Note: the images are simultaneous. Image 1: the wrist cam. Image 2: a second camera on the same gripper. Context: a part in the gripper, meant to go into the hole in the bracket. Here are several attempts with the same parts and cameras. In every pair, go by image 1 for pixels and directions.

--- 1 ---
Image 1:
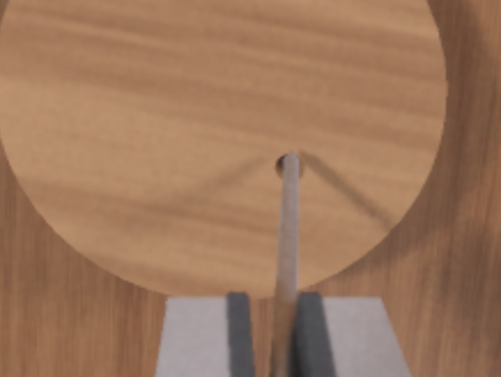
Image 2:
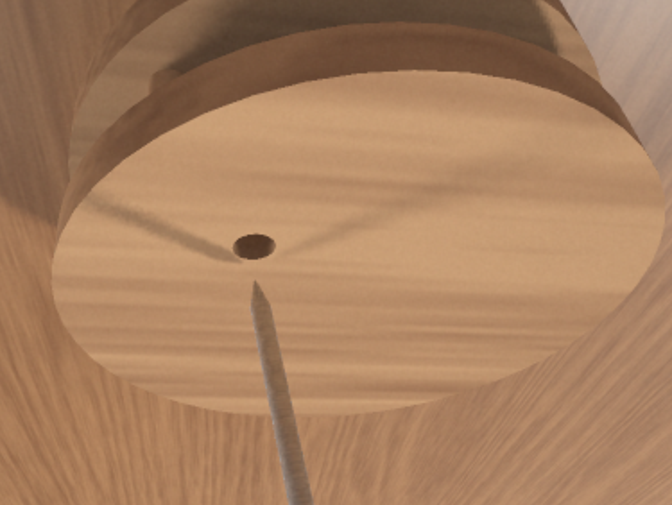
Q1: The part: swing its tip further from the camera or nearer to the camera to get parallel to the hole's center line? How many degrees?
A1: 2° nearer
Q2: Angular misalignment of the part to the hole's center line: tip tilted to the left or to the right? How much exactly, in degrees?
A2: 6° right
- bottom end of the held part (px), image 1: (292, 150)
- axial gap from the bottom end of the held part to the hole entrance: 2.0 mm

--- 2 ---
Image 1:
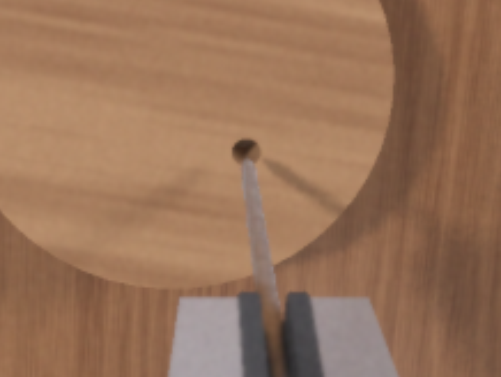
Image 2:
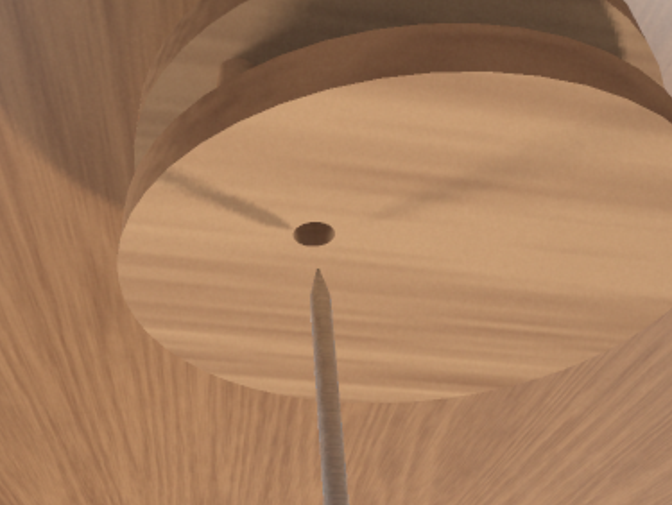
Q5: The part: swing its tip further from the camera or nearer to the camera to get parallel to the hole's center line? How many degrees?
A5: 2° nearer
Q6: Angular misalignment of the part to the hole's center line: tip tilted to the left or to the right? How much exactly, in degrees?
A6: 1° right
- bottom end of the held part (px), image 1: (246, 158)
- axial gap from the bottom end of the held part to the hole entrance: 4.2 mm

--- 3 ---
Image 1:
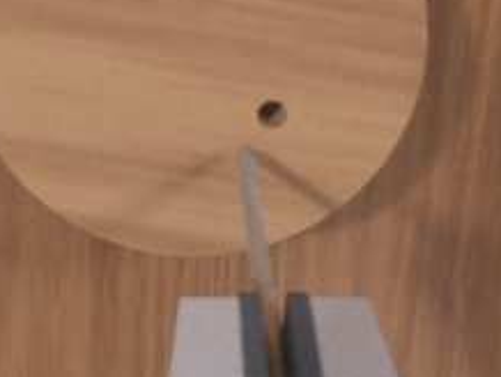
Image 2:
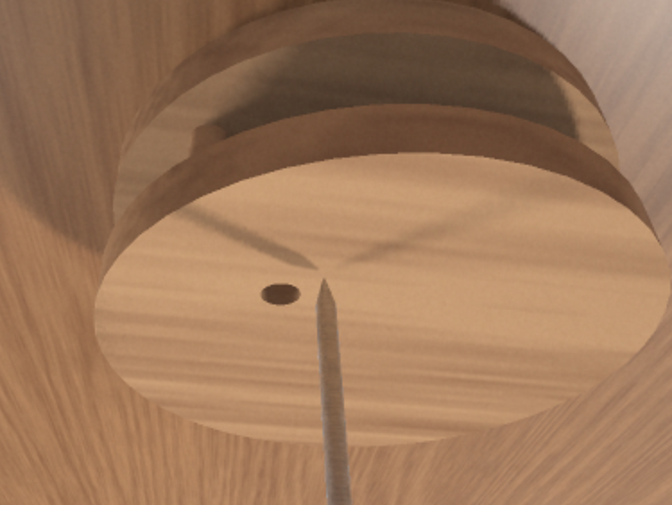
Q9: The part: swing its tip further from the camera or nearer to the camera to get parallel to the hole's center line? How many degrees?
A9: 0°
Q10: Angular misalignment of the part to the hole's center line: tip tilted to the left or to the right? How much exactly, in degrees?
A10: 0°
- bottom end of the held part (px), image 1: (241, 146)
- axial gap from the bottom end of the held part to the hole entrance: 1.0 mm

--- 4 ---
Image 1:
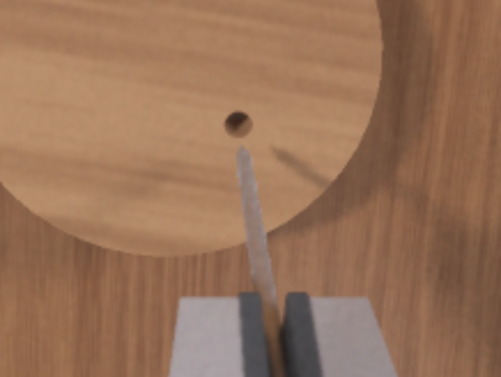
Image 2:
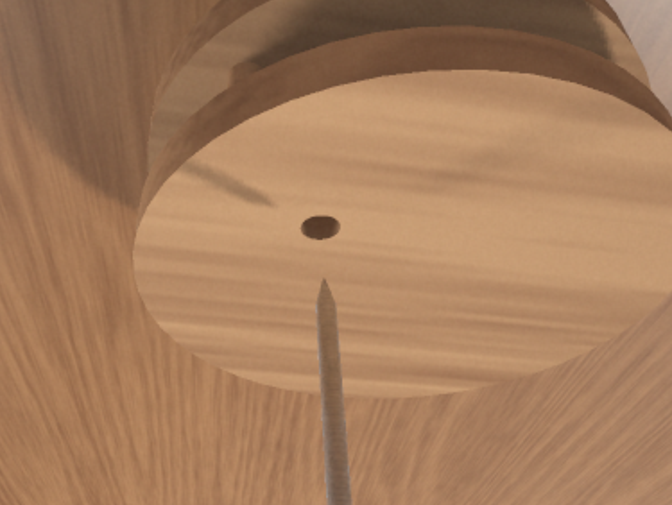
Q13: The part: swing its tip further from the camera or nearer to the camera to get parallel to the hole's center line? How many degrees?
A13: 0°
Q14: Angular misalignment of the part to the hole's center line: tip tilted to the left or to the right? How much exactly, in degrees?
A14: 0°
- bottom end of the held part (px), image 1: (241, 146)
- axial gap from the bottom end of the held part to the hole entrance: 7.7 mm

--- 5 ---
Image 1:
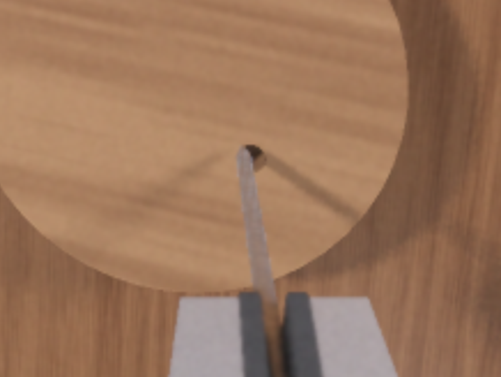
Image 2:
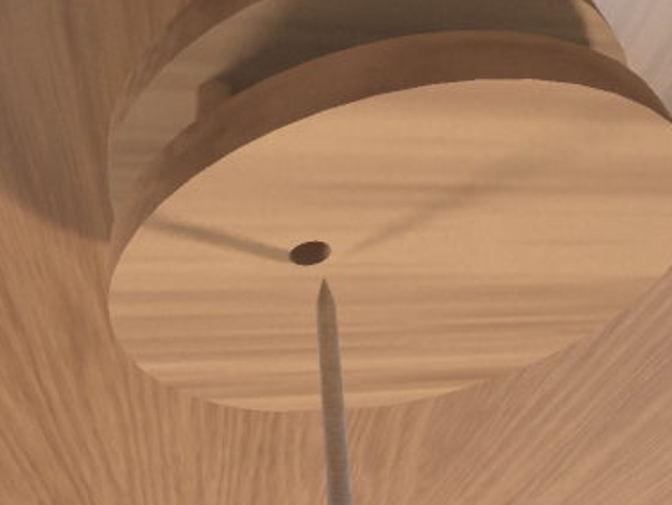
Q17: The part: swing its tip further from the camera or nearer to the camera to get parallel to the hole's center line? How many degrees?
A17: 1° further
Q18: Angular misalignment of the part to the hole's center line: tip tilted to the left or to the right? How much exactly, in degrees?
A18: 7° left
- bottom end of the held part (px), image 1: (241, 146)
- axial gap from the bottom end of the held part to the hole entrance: 1.8 mm
